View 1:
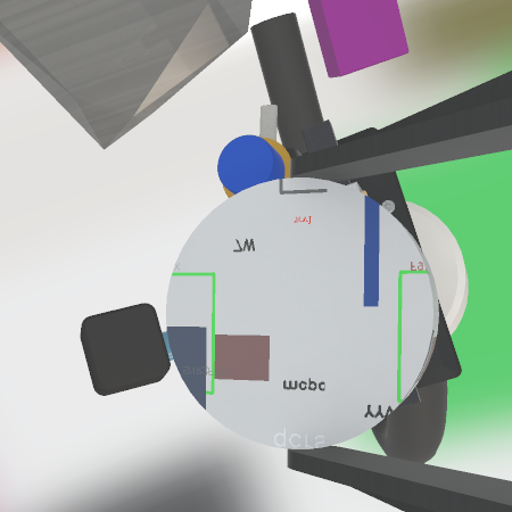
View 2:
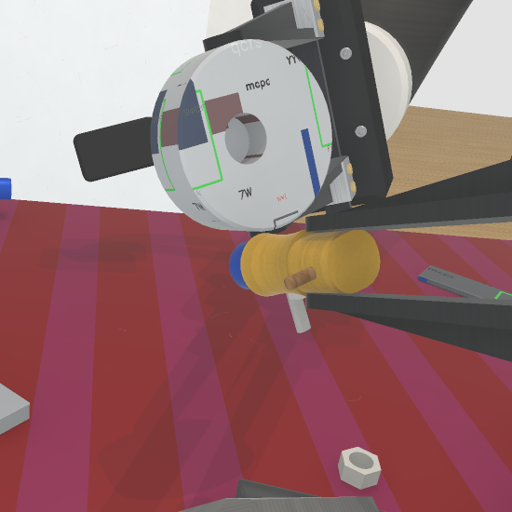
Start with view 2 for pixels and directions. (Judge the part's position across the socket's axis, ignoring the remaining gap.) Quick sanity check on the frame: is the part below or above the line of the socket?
Below
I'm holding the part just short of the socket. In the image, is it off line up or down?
down
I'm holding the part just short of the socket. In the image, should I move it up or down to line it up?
up
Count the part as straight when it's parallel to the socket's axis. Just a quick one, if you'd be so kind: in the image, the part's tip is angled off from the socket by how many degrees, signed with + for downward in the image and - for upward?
+5°
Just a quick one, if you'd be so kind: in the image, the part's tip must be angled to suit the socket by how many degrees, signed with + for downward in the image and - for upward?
-5°
